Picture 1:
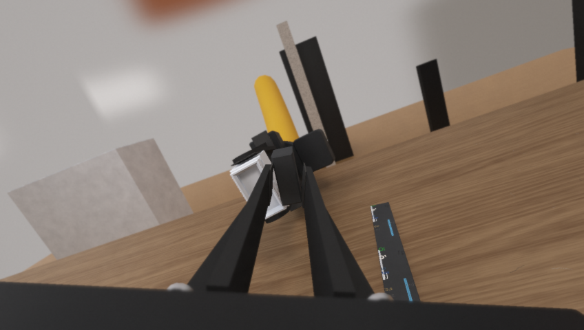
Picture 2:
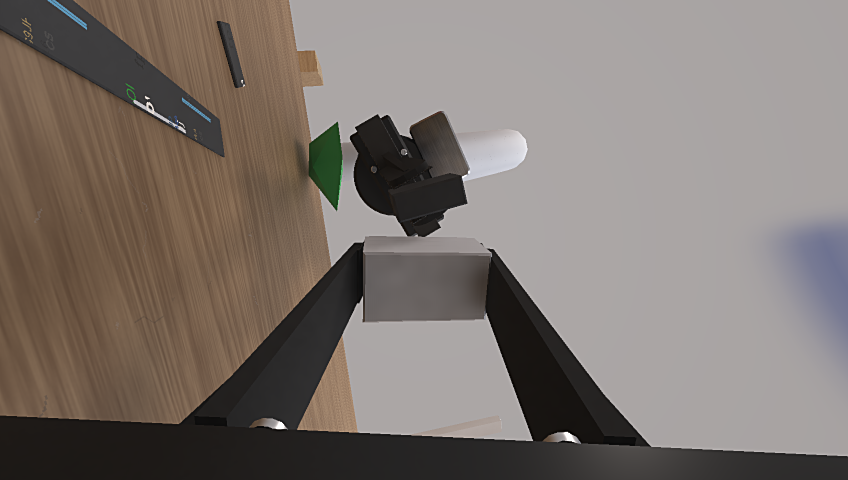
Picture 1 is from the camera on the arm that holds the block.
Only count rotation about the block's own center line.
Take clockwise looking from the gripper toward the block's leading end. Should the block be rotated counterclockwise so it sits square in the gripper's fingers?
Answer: no
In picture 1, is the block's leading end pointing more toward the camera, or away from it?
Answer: away
